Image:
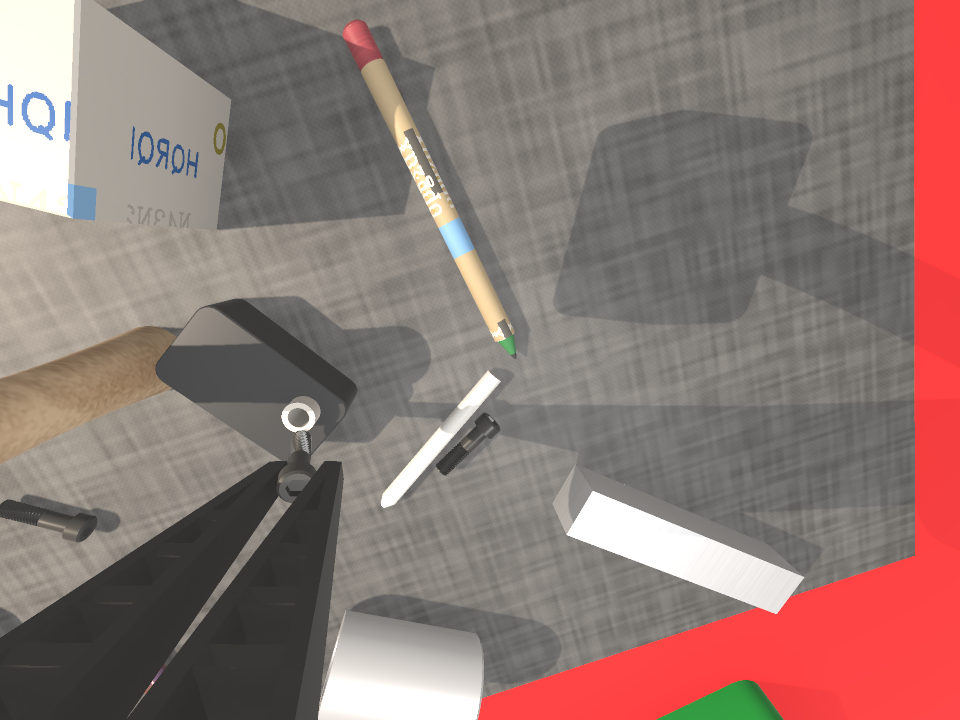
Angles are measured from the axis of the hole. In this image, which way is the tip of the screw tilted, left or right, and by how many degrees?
Left, 14 degrees
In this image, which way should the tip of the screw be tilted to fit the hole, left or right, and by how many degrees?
Right, 14 degrees
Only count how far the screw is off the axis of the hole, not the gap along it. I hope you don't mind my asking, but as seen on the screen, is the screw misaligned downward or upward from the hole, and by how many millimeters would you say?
Downward, 6.5 mm
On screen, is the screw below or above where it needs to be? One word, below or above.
below
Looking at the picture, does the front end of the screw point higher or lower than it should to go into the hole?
higher
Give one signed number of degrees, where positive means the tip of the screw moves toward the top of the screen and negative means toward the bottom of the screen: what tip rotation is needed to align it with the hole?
-2
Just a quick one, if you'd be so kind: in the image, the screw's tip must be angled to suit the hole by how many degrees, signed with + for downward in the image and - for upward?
+2°
